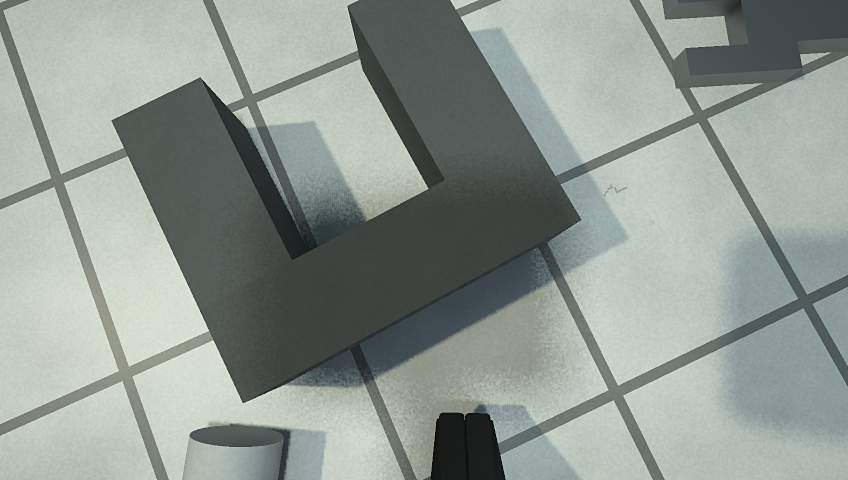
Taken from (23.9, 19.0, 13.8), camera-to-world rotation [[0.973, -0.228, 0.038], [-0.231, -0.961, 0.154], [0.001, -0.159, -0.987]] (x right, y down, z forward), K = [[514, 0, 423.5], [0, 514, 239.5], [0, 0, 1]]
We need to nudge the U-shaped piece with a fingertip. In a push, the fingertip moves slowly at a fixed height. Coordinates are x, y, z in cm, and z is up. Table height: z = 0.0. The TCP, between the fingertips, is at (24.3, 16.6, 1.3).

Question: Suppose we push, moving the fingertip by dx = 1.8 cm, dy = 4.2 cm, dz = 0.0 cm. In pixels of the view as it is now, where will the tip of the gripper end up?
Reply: (492, 229)

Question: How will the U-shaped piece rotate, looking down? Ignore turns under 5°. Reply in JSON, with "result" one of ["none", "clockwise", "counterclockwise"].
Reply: {"result": "counterclockwise"}

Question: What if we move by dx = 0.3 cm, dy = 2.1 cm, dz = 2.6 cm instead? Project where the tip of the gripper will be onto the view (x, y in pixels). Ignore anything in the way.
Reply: (464, 333)
